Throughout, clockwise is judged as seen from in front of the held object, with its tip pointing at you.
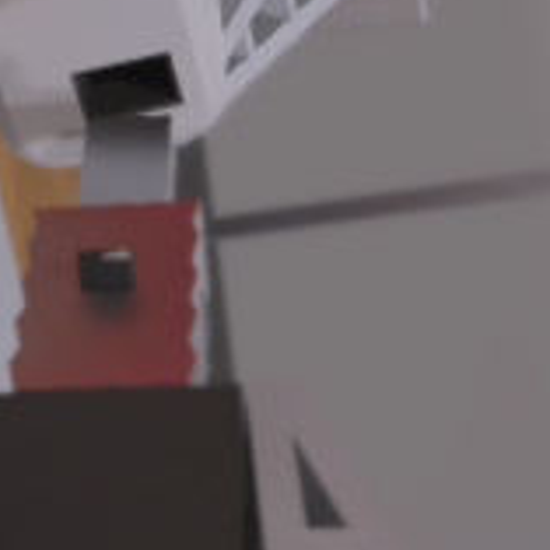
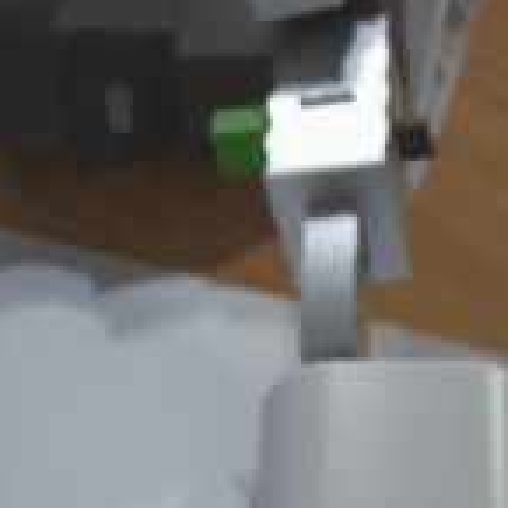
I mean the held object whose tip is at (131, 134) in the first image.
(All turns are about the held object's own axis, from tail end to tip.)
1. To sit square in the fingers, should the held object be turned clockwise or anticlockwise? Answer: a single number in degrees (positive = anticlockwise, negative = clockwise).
7
